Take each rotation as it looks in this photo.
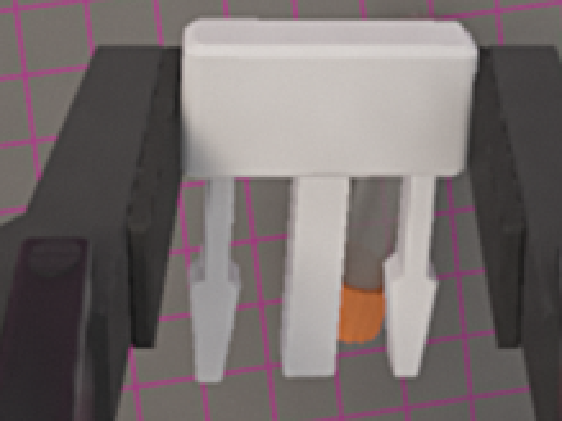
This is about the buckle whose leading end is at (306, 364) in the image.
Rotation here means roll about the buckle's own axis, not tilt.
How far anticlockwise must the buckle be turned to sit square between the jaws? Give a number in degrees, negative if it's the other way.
-7
